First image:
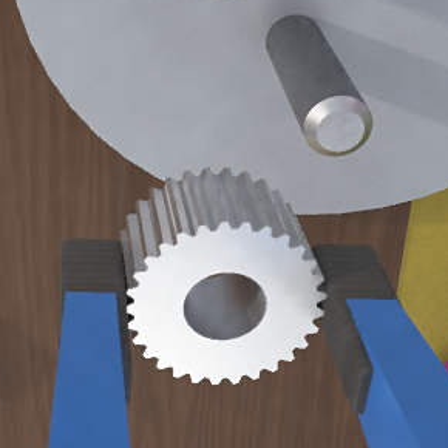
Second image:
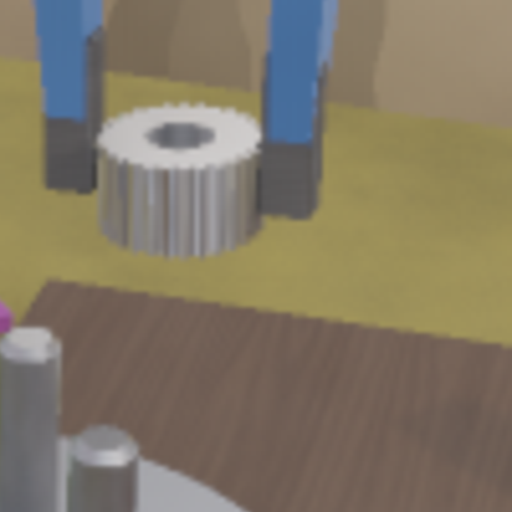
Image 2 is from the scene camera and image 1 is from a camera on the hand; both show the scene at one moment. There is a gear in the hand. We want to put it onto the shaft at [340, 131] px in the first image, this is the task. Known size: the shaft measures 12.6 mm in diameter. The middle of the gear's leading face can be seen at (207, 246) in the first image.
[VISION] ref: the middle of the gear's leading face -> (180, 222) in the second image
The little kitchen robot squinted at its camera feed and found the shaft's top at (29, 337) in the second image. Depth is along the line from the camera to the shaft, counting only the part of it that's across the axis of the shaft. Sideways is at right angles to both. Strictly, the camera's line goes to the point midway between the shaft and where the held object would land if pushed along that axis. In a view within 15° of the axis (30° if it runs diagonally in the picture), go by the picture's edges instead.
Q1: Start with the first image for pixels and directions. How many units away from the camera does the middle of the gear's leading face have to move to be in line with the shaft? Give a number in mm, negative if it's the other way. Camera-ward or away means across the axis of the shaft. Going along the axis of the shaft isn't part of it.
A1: -1.1
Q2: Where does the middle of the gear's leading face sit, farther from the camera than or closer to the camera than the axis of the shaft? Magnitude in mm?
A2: farther, 1.1 mm
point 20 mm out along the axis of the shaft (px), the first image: (366, 181)
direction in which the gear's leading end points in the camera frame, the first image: [0.04, -0.46, 0.89]
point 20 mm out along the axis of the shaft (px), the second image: (30, 244)
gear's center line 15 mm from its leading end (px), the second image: (180, 149)
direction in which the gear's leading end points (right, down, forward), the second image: [0.08, 0.89, 0.45]
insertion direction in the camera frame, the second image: [0.03, 0.88, 0.47]
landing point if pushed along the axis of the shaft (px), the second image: (174, 331)
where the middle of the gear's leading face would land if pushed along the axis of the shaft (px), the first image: (195, 182)
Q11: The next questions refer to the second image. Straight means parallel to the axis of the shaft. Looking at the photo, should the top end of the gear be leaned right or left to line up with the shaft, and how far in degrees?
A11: Right, 2.7°
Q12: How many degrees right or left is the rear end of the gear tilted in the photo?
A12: 2.7° left.
